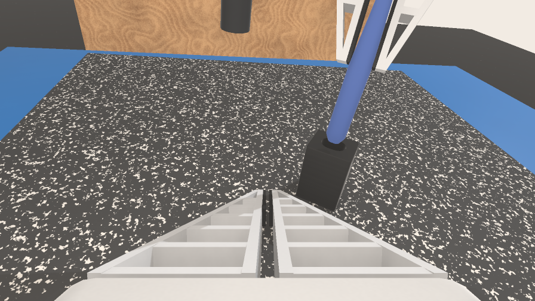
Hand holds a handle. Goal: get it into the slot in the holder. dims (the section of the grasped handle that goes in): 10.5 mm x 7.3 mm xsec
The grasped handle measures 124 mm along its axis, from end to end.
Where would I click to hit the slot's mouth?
[333, 144]
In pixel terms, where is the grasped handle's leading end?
[333, 141]
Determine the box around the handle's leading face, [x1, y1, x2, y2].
[327, 138, 339, 144]
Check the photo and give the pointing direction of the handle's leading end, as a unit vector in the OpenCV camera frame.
[-0.16, 0.80, 0.58]
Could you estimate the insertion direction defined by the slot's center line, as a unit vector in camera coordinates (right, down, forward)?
[-0.11, 0.81, 0.58]
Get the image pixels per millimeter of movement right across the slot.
1.8
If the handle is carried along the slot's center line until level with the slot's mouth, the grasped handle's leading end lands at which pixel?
[331, 148]
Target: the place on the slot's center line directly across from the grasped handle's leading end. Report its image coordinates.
[335, 136]
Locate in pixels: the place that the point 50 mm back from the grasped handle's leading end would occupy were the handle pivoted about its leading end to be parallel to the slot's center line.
[360, 48]
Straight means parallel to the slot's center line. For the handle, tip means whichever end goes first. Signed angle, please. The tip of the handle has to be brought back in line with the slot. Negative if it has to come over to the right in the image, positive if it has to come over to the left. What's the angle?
-3°
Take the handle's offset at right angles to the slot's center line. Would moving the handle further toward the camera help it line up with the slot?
No
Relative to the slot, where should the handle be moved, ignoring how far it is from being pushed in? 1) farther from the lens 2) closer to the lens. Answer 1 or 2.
1
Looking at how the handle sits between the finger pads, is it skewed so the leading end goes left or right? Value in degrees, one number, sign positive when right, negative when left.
-3
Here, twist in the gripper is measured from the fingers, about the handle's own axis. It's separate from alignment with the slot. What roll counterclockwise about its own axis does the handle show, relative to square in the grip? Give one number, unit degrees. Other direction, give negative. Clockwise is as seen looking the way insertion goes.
-2
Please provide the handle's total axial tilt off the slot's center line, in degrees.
3°
